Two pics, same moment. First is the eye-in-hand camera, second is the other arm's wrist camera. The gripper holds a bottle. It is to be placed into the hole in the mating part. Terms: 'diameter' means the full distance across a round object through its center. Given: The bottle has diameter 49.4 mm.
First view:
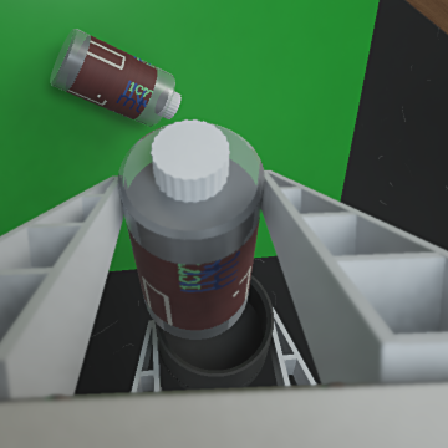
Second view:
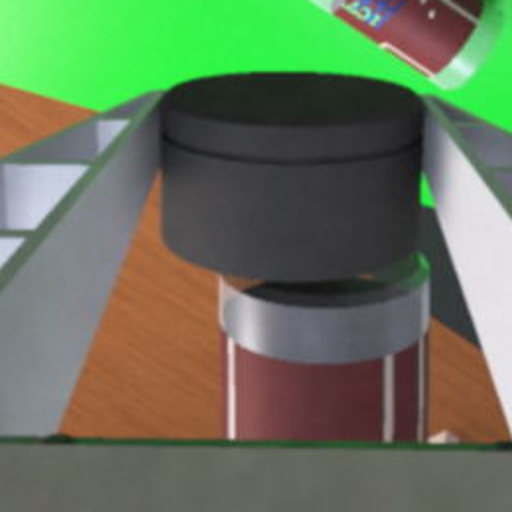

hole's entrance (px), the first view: [214, 314]
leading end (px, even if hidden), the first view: [195, 288]
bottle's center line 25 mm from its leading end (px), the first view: [194, 264]
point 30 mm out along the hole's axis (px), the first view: [216, 284]
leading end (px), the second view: [323, 256]
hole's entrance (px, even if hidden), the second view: [290, 227]
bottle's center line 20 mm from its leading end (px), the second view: [323, 339]
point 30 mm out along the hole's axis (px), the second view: [288, 354]
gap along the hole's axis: 10.4 mm
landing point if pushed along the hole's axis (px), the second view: [324, 214]
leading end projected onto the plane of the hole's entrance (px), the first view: [196, 298]

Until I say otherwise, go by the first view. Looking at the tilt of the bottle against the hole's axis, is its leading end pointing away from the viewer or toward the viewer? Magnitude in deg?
away, 3°

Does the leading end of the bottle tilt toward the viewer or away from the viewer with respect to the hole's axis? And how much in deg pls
away, 3°

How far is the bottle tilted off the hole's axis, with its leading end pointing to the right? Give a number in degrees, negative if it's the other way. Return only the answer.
1

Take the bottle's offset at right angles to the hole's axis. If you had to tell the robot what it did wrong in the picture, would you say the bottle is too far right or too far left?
I'd say it's too far left.

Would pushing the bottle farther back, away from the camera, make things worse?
Yes

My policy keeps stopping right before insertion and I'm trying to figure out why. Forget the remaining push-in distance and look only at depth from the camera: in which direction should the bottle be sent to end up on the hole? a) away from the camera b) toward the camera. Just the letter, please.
b

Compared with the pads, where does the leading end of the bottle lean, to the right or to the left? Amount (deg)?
0°

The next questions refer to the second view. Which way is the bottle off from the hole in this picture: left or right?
right
